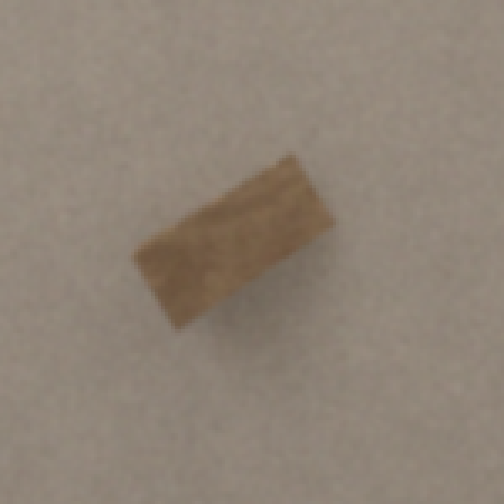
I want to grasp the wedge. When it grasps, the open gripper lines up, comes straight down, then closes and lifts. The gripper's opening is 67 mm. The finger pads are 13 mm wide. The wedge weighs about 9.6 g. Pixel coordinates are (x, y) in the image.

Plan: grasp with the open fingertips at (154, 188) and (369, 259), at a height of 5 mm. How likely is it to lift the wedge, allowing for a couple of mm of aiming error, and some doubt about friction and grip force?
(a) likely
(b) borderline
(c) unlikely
b
